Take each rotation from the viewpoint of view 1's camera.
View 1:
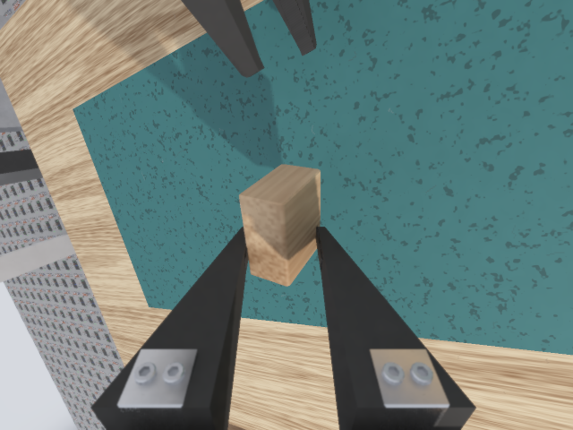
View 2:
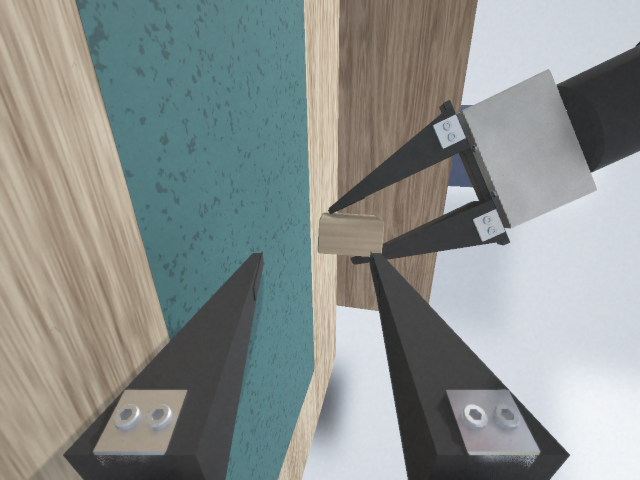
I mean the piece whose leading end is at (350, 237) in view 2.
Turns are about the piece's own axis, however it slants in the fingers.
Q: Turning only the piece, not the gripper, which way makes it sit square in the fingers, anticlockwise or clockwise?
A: Anticlockwise
